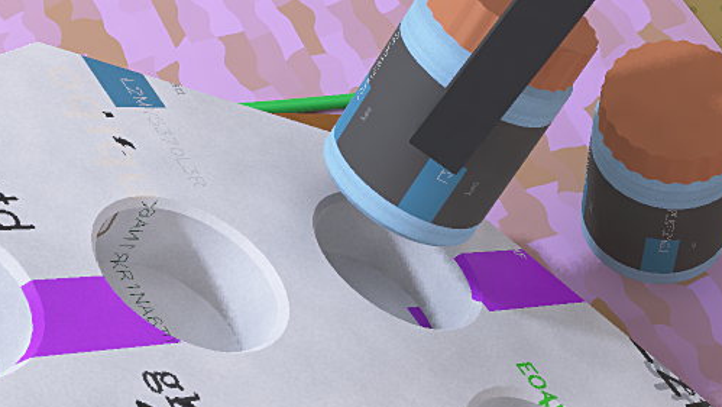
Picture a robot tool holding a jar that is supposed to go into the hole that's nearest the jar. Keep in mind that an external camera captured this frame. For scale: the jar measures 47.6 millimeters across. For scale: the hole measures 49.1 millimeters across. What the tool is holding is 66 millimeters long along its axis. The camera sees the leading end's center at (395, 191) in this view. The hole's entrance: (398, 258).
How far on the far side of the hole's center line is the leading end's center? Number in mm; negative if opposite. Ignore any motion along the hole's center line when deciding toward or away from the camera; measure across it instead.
7.3

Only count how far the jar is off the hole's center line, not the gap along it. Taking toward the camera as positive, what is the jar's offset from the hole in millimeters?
-7.3 mm
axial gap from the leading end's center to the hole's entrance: 12.5 mm
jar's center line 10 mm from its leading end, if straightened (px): (414, 164)
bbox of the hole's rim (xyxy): [319, 196, 475, 324]
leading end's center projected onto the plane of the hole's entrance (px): (373, 224)
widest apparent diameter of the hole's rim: 180 px
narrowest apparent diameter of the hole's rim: 91 px
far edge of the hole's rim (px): (422, 221)
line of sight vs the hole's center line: 60 degrees

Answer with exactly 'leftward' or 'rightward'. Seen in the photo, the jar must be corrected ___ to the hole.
rightward

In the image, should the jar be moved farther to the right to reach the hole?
Yes
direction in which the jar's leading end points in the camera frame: [-0.49, 0.76, 0.42]

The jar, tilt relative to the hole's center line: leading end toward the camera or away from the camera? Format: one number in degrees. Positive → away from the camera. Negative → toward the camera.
-3
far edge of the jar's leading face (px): (415, 164)
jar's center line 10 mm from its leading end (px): (414, 164)
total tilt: 3 degrees
